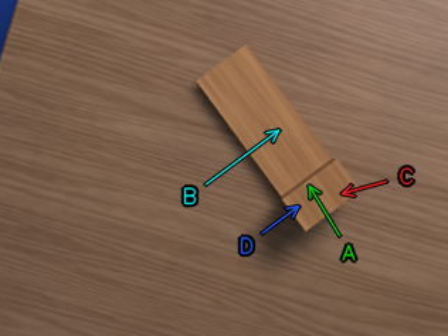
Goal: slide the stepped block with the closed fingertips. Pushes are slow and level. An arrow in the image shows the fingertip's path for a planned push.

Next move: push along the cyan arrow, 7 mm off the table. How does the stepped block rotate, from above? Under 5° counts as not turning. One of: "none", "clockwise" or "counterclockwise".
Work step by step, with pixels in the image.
The push goes from (205, 184) to (278, 130).
In the image, it goes mostly right.
The center of mass is at (293, 158).
The push's line passes above the center of mass.
Pushing right, above the center of mass, turns it clockwise.
Answer: clockwise
